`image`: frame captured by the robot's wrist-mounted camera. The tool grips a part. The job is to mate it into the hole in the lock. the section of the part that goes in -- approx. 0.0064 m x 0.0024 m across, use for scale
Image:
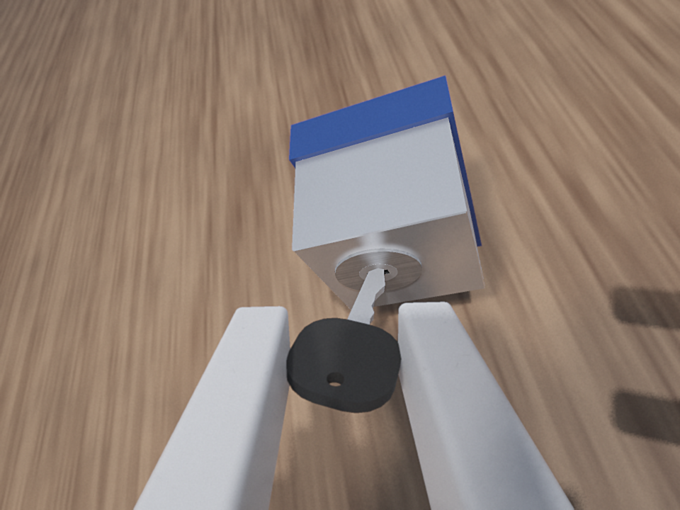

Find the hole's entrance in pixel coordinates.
(378, 273)
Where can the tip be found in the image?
(380, 271)
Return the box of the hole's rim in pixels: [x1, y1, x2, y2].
[366, 269, 389, 277]
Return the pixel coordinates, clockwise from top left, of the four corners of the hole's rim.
(366, 273), (387, 269), (389, 273), (369, 277)
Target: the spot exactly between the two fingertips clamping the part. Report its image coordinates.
(343, 338)
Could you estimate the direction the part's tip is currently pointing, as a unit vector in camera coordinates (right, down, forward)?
[0.29, -0.48, 0.83]
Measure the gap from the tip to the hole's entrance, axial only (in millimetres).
1.0
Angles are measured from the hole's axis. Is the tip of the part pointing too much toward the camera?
No
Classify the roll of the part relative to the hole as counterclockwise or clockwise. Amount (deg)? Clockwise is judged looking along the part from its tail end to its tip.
21 deg clockwise
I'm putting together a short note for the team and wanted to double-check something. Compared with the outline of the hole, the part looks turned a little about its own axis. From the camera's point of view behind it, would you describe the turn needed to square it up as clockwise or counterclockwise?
Counterclockwise
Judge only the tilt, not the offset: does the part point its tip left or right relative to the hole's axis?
Right
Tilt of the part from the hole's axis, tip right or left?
Right
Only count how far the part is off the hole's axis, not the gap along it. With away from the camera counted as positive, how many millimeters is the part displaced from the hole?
-2.8 mm
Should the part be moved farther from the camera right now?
Yes
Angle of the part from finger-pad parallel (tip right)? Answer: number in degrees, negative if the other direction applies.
17
